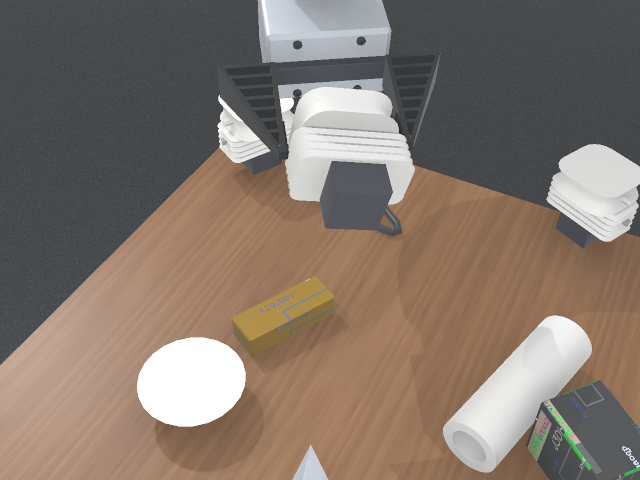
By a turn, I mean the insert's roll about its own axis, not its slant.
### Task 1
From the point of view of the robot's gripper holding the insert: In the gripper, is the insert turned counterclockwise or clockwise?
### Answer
counterclockwise

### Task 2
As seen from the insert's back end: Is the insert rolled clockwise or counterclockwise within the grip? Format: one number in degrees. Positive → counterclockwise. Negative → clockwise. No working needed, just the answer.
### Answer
11

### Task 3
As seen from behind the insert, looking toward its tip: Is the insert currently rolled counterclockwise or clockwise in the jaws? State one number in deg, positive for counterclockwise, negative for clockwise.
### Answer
11

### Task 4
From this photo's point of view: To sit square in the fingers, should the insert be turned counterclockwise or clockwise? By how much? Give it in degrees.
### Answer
counterclockwise, 11 deg
